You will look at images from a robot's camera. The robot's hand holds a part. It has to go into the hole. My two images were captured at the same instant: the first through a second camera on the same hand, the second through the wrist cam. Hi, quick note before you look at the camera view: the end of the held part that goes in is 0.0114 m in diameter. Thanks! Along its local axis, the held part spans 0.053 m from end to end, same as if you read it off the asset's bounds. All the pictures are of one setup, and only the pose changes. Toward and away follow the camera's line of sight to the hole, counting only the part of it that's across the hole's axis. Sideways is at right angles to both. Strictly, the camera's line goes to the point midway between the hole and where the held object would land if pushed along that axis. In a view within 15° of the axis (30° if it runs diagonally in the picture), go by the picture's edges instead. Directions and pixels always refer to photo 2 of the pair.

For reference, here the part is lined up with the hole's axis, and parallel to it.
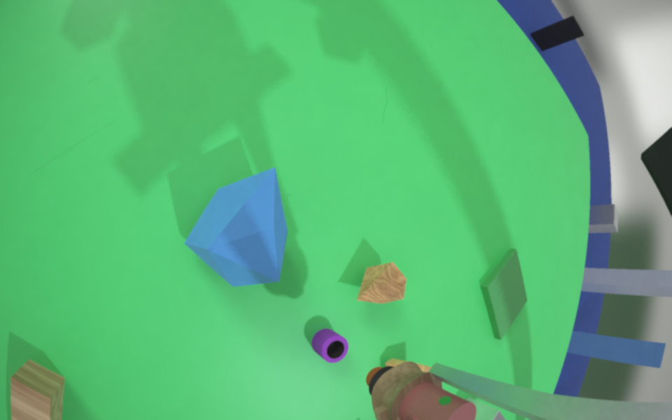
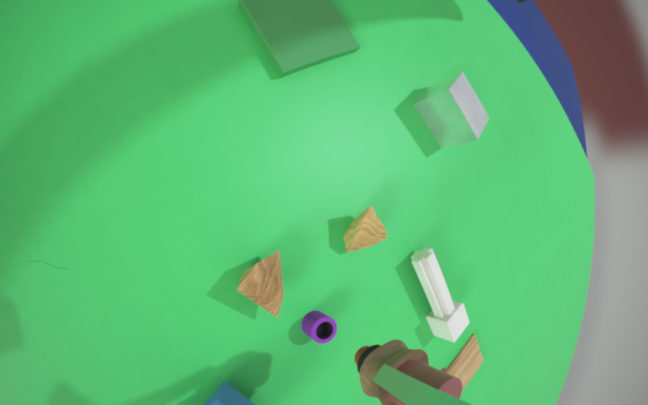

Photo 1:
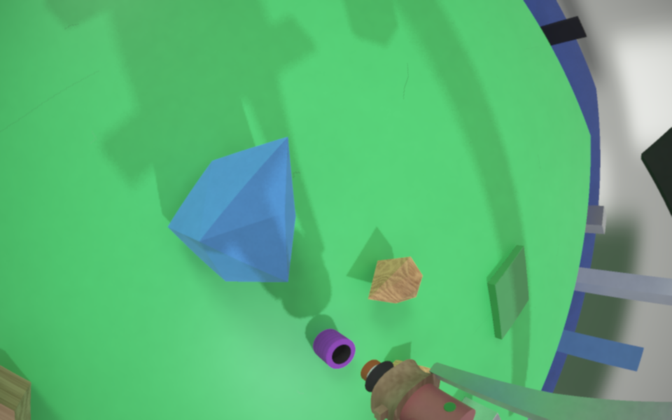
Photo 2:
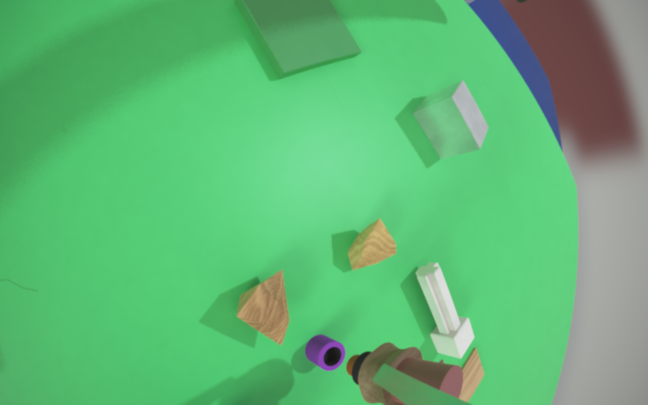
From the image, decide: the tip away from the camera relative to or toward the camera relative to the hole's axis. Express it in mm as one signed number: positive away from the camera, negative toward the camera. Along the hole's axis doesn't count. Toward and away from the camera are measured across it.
-2
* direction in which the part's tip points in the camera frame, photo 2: [-0.60, 0.17, 0.78]
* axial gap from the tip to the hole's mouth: 20 mm

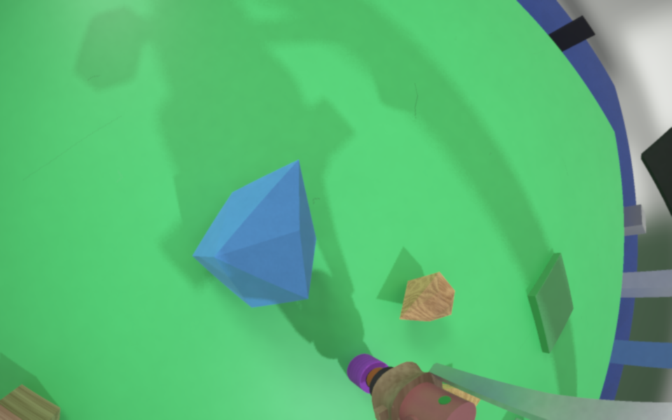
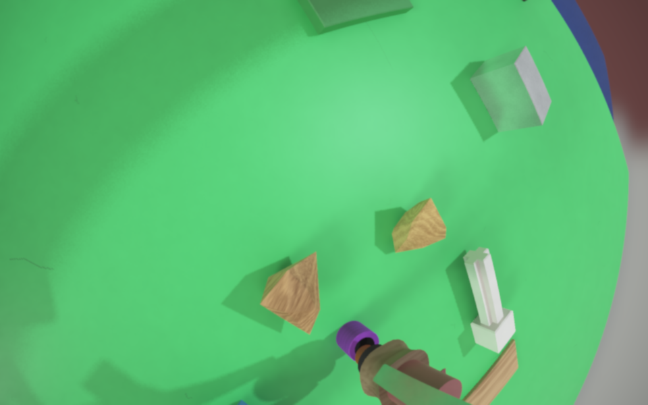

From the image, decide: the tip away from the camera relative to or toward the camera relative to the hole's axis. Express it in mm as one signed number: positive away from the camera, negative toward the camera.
0
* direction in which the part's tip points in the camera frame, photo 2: [-0.45, 0.04, 0.89]
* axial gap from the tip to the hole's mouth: 4 mm

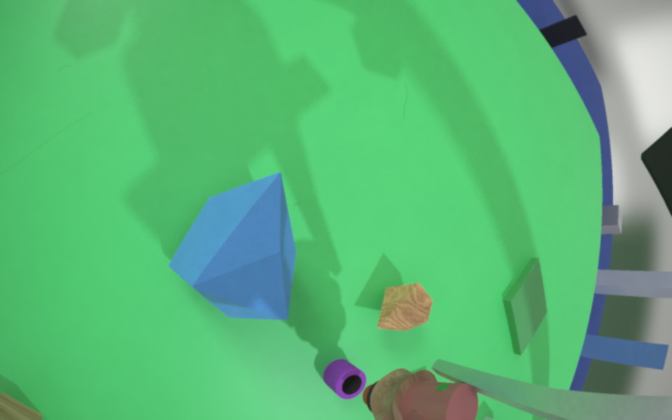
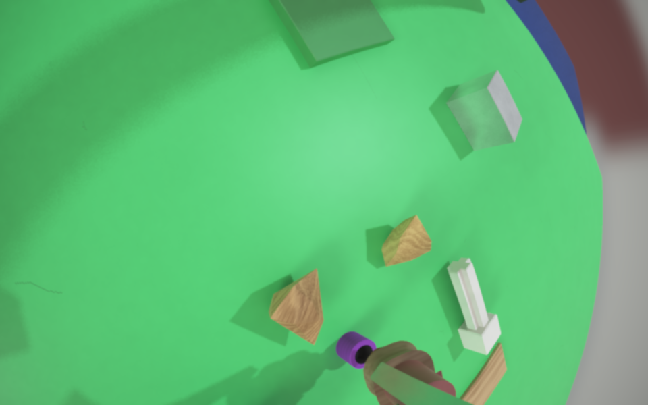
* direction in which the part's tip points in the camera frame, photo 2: [-0.18, 0.13, 0.98]
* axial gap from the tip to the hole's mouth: 12 mm
